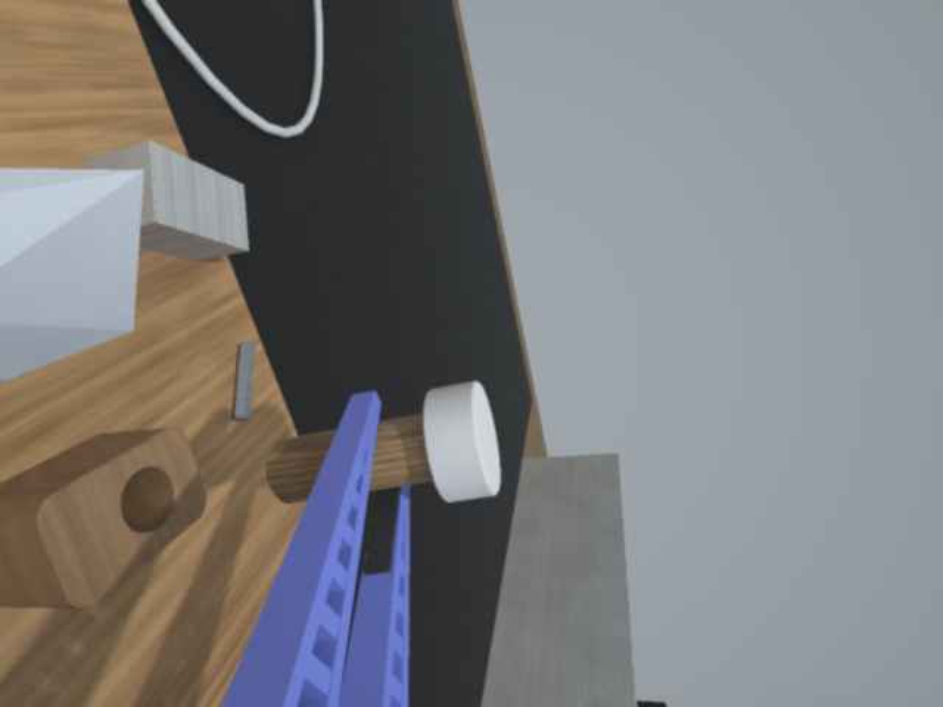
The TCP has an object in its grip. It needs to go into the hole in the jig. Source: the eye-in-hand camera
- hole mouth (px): (150, 499)
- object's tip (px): (280, 472)
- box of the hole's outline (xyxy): [122, 467, 176, 532]
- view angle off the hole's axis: 44°
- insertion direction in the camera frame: [-0.96, 0.11, 0.26]
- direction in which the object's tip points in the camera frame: [-0.97, 0.19, 0.16]
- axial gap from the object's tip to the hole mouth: 35.7 mm
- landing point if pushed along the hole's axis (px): (163, 478)

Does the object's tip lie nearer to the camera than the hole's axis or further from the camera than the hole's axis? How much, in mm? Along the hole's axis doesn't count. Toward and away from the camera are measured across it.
further, 3.5 mm

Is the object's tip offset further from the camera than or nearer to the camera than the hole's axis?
further

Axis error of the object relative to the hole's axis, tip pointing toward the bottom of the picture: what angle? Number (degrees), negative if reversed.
+6

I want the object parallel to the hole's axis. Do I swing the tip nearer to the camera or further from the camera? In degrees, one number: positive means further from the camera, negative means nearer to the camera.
+5

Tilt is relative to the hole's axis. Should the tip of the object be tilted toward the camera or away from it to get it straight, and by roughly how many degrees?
Away from the camera, 5°
